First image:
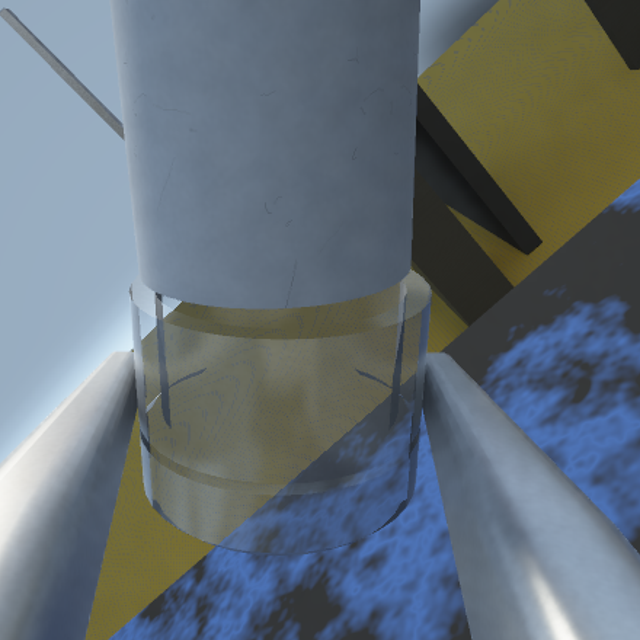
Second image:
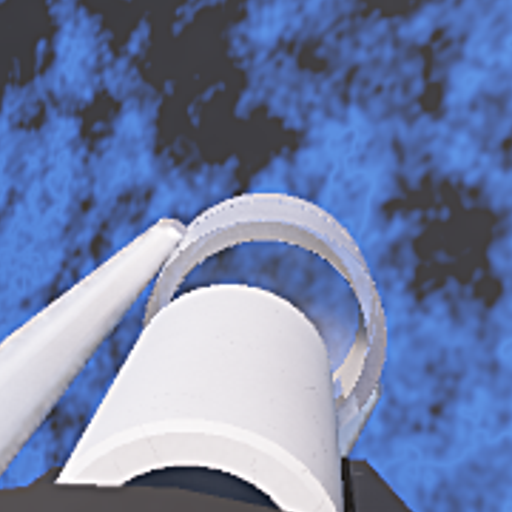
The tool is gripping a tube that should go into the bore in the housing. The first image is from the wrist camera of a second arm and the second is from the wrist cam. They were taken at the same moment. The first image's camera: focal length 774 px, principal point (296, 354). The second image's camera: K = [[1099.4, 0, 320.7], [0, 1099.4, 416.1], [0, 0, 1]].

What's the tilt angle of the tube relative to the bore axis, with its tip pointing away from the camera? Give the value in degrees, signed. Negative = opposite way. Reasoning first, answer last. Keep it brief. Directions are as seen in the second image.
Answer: If it were straight, the tube would be seen about 18° from end-on
It's seen about 17° from end-on
Its back end leans 18 - 17 = 1° closer to the camera, so its tip points farther from the camera
Answer: 1

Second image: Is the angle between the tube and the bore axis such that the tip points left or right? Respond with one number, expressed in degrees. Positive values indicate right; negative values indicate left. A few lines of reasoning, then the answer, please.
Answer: Tip at (231, 385)
30 mm back along its center line: (218, 444)
If it were straight, that would be at (224, 449)
The difference has a component of 6.2 px left
At about 6.93 px/mm, that's 6.2 / 6.93 = 0.9 mm
Its back end leans asin(0.9 / 30) = 2° that way, so its tip points right
Answer: 2

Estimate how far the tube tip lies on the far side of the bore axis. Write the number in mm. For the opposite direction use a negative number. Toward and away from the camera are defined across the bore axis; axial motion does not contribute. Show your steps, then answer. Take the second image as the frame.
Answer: The second image: tip at (231, 385), bore at (265, 341)
The first image: tip at (275, 263), bore at (281, 284)
Let g be the gap along the axis, d the offset away from the second image's camera, and s the offset to the right in the second image
s ≈ -5.3 mm
In the second image it looks 7.5 mm out along the axis: 0.27 g + 0.96 d + 0.05 s = 7.5
In the first image it looks 2.6 mm out along the axis: 0.95 g - 0.25 d + 0.17 s = 2.6
Solving: g = 5.4 mm, d = 6.6 mm
Answer: 6.6
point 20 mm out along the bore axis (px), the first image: (281, 138)
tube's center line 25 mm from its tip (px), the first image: (268, 56)
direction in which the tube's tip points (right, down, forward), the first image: [0.02, 0.92, 0.39]
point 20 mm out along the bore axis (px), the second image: (264, 376)
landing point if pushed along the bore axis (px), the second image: (232, 375)
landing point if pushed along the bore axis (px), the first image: (275, 303)
